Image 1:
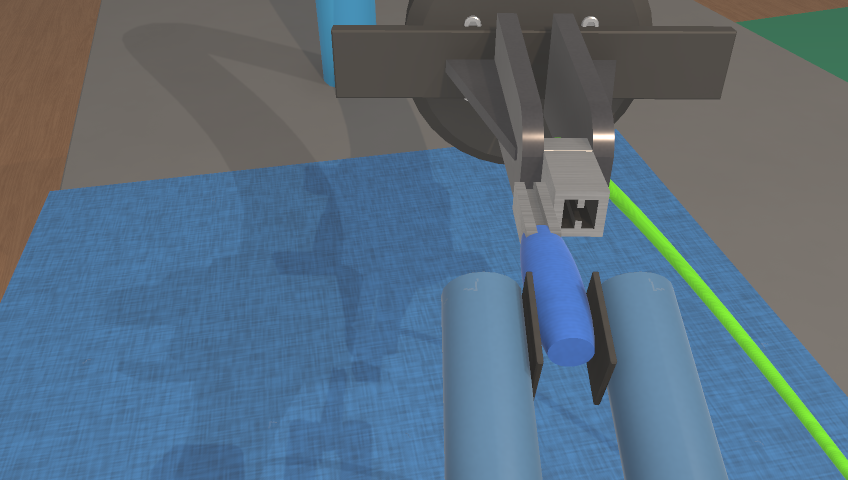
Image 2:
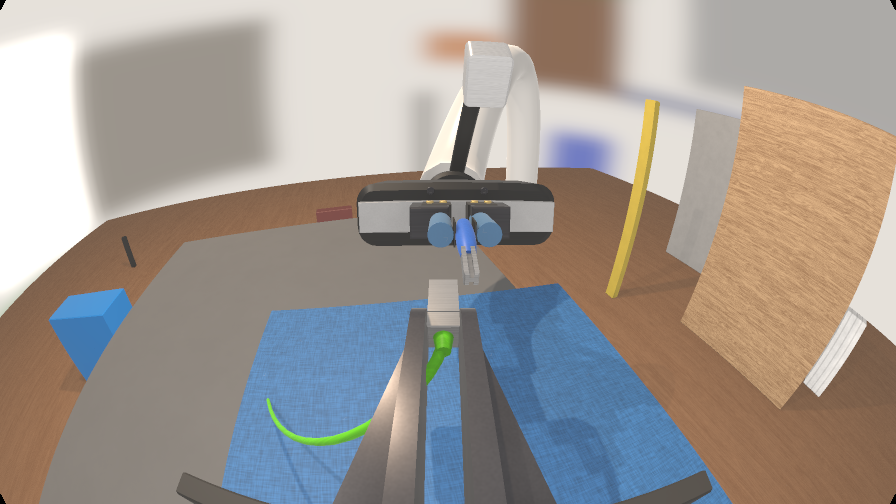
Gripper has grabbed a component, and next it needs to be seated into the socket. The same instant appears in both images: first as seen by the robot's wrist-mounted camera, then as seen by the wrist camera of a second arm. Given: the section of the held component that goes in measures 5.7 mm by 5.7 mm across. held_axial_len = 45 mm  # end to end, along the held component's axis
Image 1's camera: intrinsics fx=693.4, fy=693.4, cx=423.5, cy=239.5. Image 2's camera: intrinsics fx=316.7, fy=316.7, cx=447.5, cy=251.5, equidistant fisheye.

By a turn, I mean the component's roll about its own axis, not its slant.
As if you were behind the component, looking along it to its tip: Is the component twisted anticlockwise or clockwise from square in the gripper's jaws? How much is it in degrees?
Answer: 0.0 degrees
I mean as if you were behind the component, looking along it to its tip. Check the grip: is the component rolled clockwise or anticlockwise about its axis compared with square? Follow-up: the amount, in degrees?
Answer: 0.0 degrees
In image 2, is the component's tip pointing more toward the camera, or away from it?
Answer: toward
